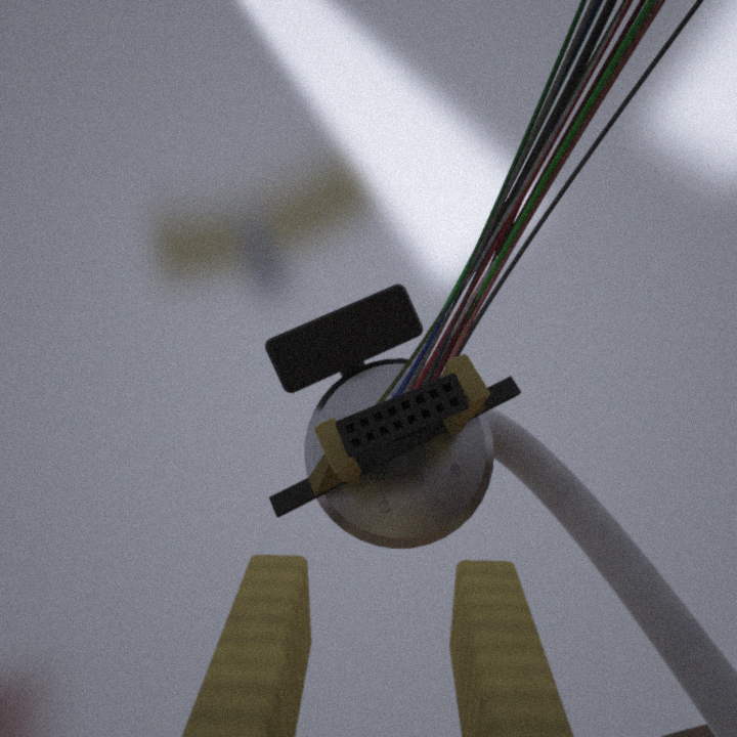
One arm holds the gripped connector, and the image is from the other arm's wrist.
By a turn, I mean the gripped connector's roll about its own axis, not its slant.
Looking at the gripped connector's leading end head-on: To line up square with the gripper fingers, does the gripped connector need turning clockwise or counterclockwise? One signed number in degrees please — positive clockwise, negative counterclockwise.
-4

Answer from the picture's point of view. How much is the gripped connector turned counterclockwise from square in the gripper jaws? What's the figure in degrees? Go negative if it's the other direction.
-4

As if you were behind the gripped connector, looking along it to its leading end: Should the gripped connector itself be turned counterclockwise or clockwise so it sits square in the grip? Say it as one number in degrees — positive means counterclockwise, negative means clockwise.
-4

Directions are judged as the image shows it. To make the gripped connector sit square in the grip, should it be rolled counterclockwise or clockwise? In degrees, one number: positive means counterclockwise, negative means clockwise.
4
